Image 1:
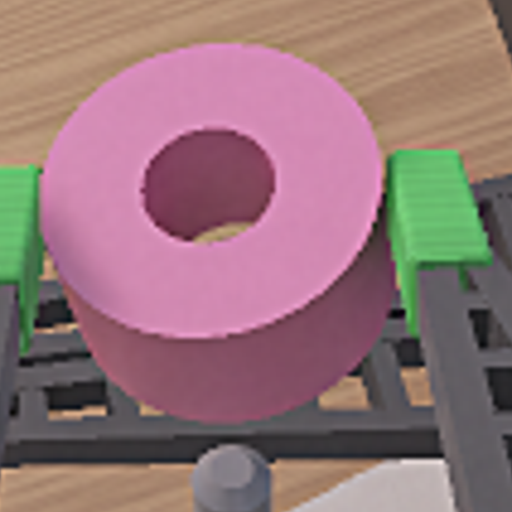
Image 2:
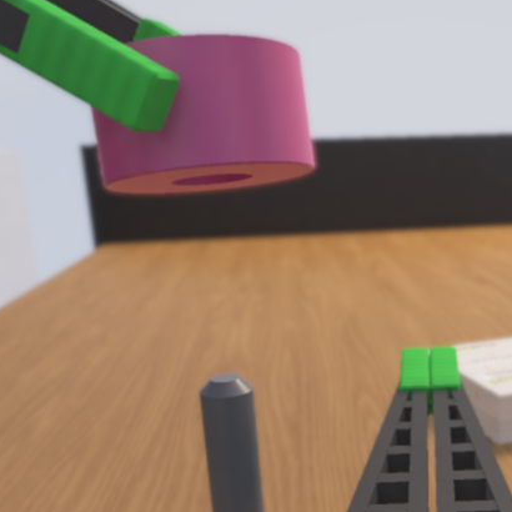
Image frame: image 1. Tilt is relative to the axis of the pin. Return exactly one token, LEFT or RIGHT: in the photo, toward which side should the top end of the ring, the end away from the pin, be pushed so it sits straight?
RIGHT

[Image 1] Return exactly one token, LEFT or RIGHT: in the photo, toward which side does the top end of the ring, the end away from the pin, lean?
LEFT

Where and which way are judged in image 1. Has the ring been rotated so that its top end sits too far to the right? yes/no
no

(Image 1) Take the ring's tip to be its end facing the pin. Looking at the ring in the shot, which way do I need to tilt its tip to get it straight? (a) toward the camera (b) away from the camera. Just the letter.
a

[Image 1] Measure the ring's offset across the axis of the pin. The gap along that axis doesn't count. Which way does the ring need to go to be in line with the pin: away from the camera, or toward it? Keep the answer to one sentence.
It needs to go toward the camera.

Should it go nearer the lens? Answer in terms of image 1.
Yes

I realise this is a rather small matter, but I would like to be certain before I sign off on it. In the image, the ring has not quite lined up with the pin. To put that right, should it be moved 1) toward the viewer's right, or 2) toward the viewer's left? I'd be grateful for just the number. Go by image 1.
2

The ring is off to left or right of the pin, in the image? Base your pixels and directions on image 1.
Right
